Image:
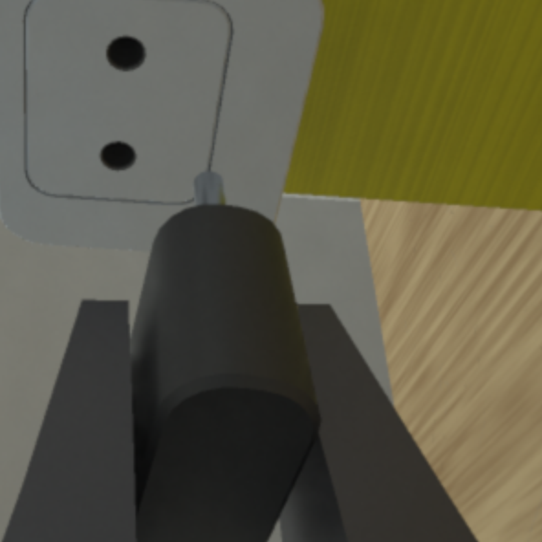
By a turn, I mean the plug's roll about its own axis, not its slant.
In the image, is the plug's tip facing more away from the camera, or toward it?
Away
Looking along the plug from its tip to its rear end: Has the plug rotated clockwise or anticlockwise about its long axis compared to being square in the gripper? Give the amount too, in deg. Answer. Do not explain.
8° anticlockwise
